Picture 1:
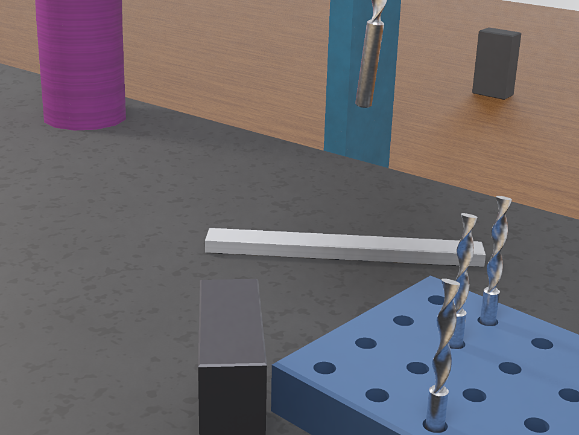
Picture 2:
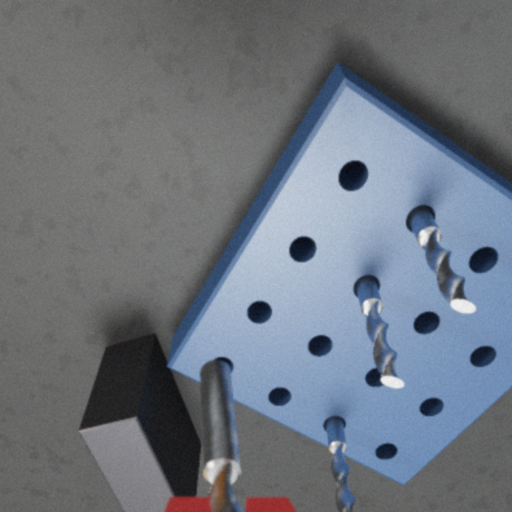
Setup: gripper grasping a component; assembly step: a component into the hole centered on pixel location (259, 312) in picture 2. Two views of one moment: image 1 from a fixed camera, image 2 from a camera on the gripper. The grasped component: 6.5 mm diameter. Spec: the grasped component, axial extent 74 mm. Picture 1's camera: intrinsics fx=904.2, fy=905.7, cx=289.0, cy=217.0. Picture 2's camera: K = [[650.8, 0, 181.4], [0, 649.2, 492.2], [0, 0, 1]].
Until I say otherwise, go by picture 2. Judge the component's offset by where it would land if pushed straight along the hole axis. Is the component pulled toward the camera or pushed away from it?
pulled
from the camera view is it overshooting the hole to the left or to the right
to the left
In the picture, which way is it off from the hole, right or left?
left
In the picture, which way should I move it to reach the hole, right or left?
right
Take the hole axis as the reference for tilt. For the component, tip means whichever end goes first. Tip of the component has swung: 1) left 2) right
1
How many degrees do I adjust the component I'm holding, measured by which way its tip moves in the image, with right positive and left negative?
5°
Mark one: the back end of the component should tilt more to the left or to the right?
left
